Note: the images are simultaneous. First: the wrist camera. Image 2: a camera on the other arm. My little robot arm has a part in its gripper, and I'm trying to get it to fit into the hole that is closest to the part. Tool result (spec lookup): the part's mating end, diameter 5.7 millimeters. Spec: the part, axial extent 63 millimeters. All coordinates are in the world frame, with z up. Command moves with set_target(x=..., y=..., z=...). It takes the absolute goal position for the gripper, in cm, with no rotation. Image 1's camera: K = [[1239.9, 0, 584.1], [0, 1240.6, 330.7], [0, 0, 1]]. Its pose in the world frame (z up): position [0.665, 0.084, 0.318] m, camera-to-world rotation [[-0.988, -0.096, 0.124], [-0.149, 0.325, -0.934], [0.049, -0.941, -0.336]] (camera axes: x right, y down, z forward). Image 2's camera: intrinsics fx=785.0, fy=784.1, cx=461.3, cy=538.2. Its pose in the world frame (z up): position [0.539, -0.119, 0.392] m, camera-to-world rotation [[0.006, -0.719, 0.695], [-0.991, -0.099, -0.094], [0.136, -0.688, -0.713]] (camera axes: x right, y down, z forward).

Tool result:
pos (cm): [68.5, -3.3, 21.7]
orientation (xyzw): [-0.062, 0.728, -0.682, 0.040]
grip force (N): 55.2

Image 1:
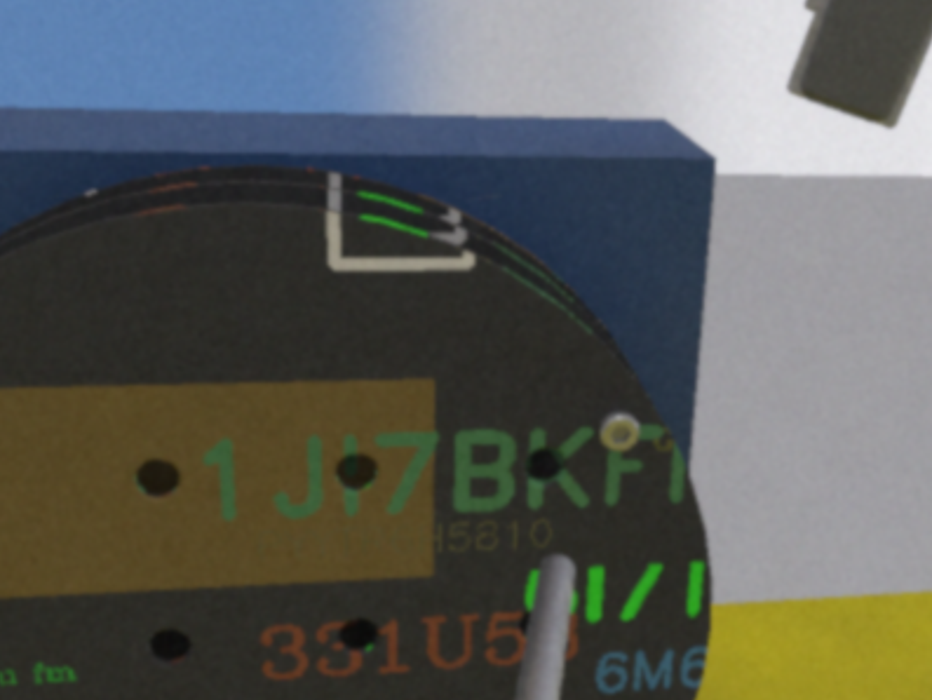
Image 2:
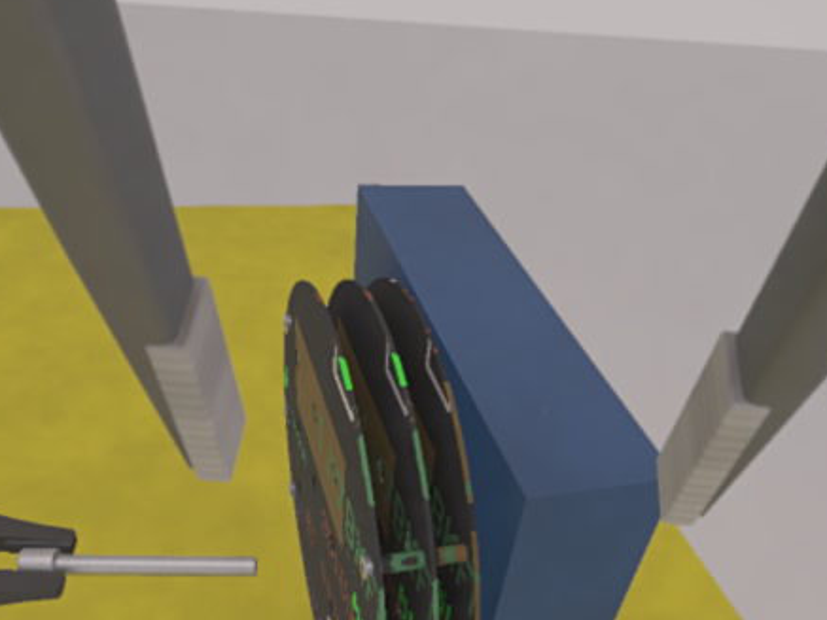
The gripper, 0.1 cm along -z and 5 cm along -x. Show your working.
Now at [68.5, -3.3, 21.7]
Move by [-5.0, 0.0, -0.1]
x: 68.5 - 5.0 = 63.5
y: -3.3 + 0.0 = -3.3
z: 21.7 - 0.1 = 21.6
Final answer: set_target(x=63.5, y=-3.3, z=21.6)
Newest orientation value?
[-0.062, 0.728, -0.682, 0.040]
